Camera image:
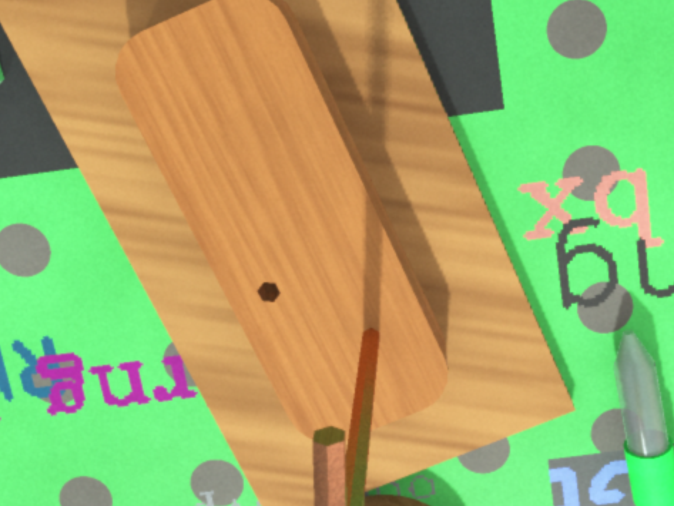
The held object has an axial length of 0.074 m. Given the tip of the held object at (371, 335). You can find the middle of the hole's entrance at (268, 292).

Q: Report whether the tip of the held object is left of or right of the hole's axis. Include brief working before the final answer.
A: Tip at (371, 335), hole at (268, 292)
Gap along the axis ≈ 1.0 mm
Pushed straight in, it lands at (371, 333)
Its miss has a component of 109.9 px right
Scale that way ≈ 5.28 px/mm
Offset = 109.9 / 5.28 = 20.8 mm
Final answer: Right
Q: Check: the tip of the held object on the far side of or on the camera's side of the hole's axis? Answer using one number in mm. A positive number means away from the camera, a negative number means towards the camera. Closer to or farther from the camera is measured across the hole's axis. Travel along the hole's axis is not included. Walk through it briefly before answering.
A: Tip at (371, 335), hole at (268, 292)
Gap along the axis ≈ 1.0 mm
Pushed straight in, it lands at (371, 333)
Its miss has a component of 15.1 px away from the camera
Scale that way ≈ 4.89 px/mm
Offset = 15.1 / 4.89 = 3.1 mm
Final answer: 3.1
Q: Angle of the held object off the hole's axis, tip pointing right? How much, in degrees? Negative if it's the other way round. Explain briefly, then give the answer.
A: Tip at (371, 335)
30 mm back along its center line: (360, 424)
If it were straight, that would be at (360, 424)
The difference has a component of 0.5 px right
At about 6.43 px/mm, that's 0.5 / 6.43 = 0.1 mm
Its back end leans asin(0.1 / 30) = 0° that way
Final answer: 0
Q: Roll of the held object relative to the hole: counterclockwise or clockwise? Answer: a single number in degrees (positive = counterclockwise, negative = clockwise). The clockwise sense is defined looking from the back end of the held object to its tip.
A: -24
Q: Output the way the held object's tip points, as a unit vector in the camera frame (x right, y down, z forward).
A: [0.00, -0.21, 0.98]
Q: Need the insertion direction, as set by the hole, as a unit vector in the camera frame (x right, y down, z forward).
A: [0.00, -0.21, 0.98]
